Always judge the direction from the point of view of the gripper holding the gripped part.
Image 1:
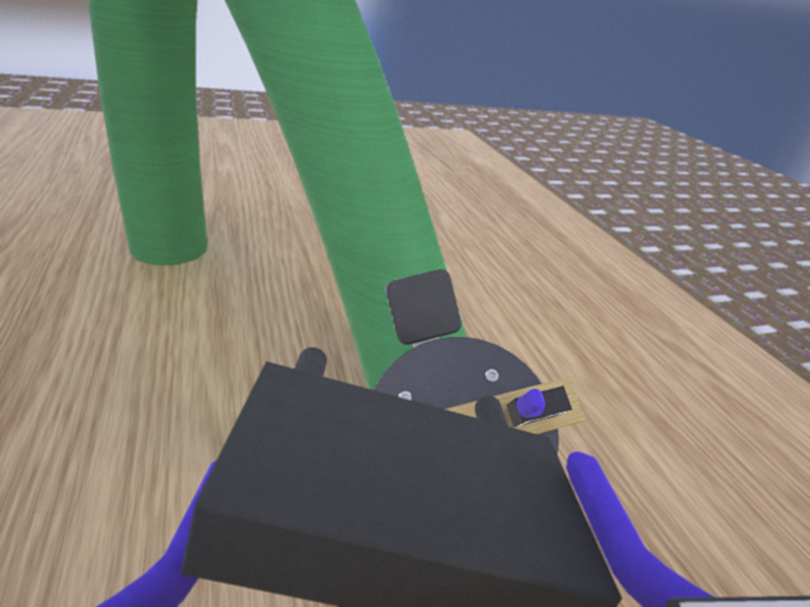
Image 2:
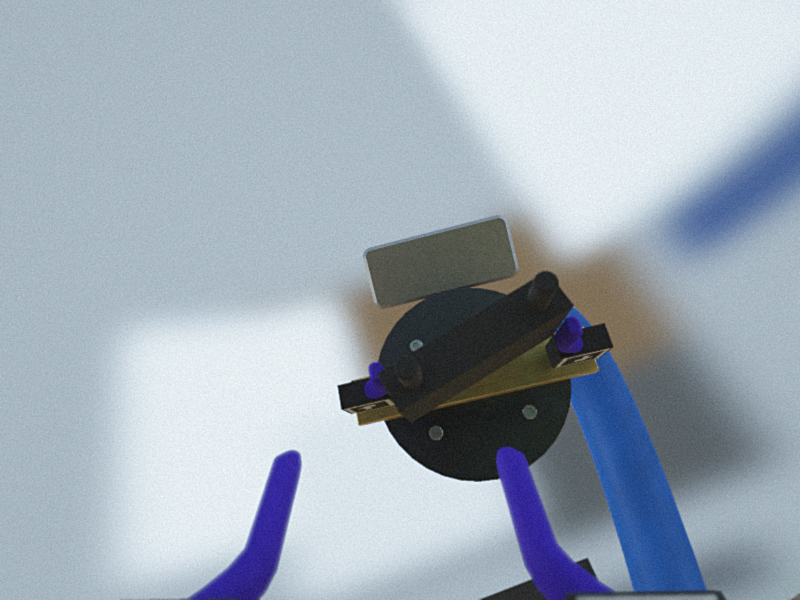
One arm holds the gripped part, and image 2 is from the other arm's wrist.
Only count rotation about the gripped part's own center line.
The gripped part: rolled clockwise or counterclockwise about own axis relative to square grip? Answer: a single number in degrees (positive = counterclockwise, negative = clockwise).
-18.4
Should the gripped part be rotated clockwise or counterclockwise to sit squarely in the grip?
Counterclockwise
